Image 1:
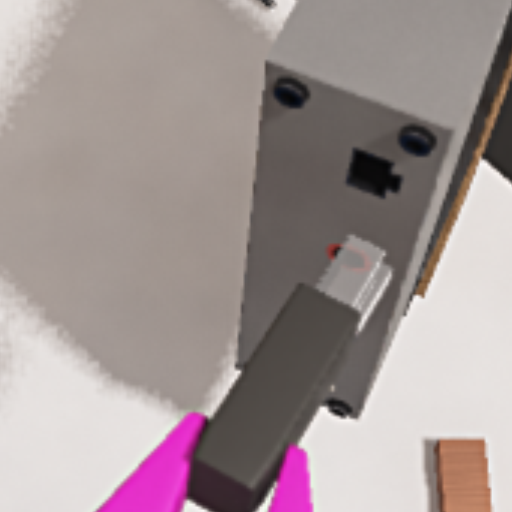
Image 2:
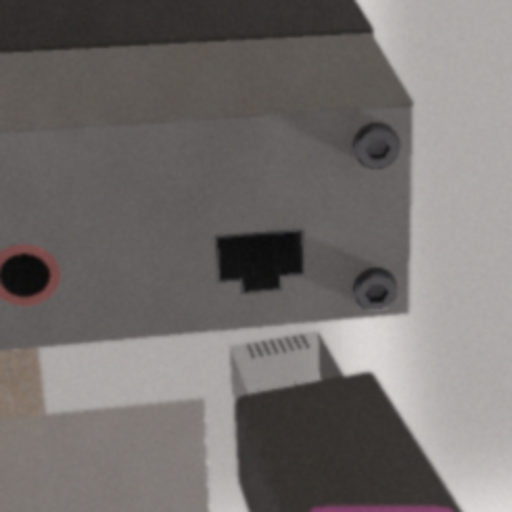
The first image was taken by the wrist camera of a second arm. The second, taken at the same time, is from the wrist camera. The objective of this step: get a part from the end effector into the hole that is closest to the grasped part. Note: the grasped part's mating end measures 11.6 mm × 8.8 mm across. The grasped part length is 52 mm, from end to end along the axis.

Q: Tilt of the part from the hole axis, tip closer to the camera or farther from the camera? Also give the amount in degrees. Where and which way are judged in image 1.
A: Farther, 8 degrees

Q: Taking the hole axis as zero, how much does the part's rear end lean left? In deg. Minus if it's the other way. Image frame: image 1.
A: 6
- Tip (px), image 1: (361, 261)
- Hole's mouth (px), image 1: (369, 173)
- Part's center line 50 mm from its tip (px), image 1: (223, 484)
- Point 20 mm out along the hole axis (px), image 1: (327, 262)
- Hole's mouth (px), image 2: (260, 255)
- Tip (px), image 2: (274, 360)
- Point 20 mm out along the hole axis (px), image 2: (274, 338)
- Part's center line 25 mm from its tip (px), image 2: (331, 479)
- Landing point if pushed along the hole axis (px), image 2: (263, 288)
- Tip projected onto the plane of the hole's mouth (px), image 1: (397, 183)

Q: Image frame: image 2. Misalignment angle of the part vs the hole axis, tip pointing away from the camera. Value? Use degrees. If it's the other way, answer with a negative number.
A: 4
